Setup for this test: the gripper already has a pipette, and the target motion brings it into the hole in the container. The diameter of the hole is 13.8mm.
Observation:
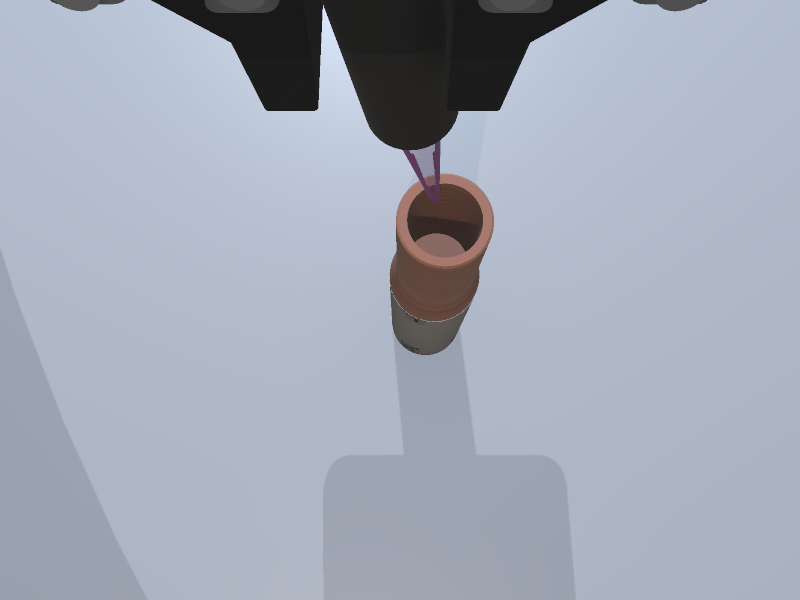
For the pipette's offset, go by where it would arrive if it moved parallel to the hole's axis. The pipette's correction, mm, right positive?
2.5 mm

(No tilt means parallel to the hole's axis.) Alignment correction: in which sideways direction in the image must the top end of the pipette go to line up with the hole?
Right

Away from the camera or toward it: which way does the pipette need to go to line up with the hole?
toward

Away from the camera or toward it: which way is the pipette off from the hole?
away

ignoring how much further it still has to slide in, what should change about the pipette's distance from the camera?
make it closer

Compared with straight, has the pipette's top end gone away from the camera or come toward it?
Away

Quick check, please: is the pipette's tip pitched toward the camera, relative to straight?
Yes

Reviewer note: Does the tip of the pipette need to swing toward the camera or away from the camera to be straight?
The tip needs to swing 2° away from the camera.
